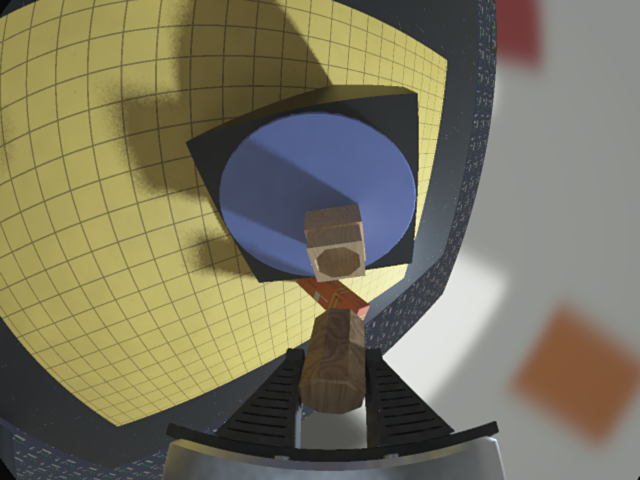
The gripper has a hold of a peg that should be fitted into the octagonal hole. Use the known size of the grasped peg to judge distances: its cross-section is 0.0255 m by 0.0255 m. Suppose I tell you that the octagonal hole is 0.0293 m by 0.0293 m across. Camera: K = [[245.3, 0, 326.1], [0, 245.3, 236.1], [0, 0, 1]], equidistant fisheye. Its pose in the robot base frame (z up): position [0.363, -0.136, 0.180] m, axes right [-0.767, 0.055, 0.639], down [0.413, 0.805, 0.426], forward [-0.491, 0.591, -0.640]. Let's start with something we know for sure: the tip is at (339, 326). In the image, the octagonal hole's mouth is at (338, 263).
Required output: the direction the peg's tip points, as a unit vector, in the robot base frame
[-0.68, 0.29, -0.67]

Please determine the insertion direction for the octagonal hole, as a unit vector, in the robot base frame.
[-0.63, -0.10, -0.77]

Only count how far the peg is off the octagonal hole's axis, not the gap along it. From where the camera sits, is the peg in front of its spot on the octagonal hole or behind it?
in front

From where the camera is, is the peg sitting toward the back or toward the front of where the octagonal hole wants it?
front

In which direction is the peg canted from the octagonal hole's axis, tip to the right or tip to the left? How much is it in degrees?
right, 5°

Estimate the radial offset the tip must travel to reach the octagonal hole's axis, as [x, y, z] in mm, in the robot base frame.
[-1.6, 4.0, 0.7]

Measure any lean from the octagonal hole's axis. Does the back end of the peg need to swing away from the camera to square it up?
Yes

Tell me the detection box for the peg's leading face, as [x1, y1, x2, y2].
[316, 308, 361, 342]

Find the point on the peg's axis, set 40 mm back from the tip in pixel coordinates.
(332, 386)

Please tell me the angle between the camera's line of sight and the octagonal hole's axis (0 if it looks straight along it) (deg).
48°

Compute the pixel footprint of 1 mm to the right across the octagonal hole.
1.5

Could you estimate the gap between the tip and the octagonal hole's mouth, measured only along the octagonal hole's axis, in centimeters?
4.88 cm

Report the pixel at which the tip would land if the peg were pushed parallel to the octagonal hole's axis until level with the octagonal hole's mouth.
(335, 259)

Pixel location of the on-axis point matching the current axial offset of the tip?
(342, 329)
